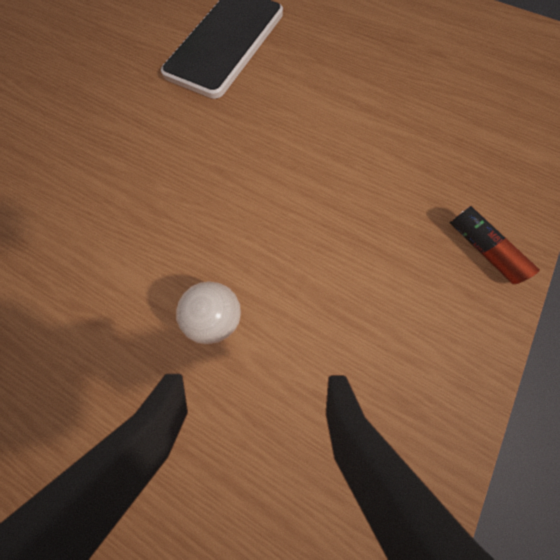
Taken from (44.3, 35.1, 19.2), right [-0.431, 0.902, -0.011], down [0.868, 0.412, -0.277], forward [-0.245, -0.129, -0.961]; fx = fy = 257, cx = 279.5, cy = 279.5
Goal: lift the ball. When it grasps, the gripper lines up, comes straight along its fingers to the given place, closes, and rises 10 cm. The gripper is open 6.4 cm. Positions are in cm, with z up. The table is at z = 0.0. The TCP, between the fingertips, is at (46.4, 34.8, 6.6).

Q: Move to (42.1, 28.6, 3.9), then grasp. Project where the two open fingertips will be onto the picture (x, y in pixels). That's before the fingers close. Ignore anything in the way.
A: (153, 275) and (255, 275)

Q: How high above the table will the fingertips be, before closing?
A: 3.9 cm

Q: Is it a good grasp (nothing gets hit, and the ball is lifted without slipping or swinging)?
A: No.

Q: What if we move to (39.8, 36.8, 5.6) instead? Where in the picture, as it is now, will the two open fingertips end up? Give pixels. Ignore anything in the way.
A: (286, 290) and (405, 291)
